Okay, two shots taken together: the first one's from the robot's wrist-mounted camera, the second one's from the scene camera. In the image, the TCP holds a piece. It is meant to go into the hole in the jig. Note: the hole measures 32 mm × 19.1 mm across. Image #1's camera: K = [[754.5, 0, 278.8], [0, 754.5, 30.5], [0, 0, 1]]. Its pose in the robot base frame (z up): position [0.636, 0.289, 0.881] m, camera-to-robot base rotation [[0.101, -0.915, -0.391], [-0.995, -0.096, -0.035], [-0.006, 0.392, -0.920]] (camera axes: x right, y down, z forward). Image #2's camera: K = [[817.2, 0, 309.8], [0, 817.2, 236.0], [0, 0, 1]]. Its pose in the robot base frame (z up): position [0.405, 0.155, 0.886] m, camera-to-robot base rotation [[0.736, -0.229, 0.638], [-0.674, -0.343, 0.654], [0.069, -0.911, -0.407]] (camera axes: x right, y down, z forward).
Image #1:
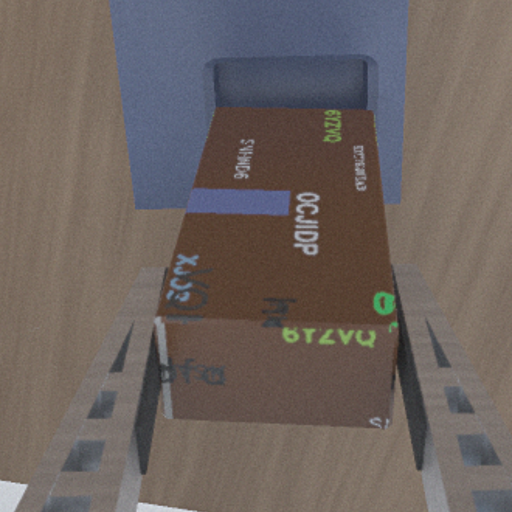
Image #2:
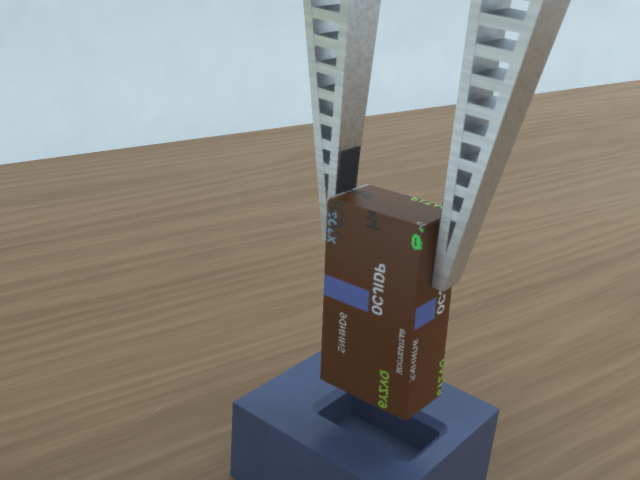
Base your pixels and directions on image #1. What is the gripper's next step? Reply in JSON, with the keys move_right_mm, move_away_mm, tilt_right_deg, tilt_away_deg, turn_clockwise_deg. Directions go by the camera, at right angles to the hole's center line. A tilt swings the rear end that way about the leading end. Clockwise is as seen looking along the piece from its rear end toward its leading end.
{"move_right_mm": -0.4, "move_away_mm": -2.5, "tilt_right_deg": 3, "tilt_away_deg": 0, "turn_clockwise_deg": -1}
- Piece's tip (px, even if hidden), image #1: (293, 146)
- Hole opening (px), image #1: (291, 106)
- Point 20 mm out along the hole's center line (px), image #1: (292, 159)
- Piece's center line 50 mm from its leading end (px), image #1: (278, 343)
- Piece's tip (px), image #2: (379, 387)
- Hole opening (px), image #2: (379, 417)
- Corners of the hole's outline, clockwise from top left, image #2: (316, 407), (355, 381), (443, 427), (406, 458)
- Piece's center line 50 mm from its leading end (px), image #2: (391, 223)
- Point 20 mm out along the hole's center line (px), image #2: (386, 359)
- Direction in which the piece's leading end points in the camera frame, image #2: [-0.03, 0.93, 0.37]
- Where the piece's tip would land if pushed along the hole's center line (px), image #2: (375, 421)
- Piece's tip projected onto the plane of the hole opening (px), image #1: (293, 116)
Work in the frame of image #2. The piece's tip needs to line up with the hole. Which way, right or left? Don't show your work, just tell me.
Right
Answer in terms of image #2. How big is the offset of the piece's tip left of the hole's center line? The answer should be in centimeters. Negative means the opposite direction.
0.10
